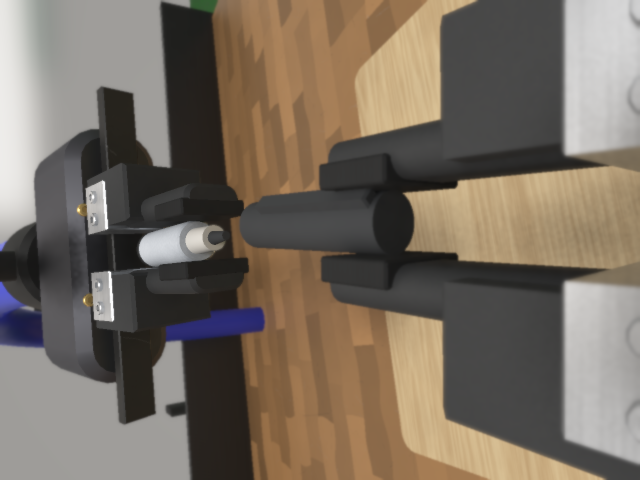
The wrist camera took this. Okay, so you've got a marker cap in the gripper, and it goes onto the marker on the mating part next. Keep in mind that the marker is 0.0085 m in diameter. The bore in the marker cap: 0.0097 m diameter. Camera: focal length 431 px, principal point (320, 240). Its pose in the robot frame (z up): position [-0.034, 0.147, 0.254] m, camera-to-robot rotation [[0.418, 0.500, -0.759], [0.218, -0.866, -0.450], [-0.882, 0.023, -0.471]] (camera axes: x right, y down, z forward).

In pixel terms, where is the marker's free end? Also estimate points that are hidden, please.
(226, 235)

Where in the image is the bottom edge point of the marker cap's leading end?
(262, 247)

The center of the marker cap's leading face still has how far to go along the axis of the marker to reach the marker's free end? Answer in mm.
13.3 mm

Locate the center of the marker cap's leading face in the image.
(258, 224)

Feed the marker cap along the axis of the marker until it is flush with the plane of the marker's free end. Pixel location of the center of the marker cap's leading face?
(234, 230)

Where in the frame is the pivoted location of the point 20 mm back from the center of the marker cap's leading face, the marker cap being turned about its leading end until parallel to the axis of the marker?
(304, 215)

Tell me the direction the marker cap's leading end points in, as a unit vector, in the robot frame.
[-0.85, -0.47, 0.22]

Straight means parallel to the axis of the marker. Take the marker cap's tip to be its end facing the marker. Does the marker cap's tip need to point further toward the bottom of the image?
Yes

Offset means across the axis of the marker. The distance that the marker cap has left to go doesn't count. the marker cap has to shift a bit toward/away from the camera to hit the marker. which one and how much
toward, 3.0 mm

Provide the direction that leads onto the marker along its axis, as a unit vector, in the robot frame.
[-0.80, -0.56, 0.21]

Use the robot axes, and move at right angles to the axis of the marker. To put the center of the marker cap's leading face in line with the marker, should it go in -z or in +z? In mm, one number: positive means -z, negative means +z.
-2.6
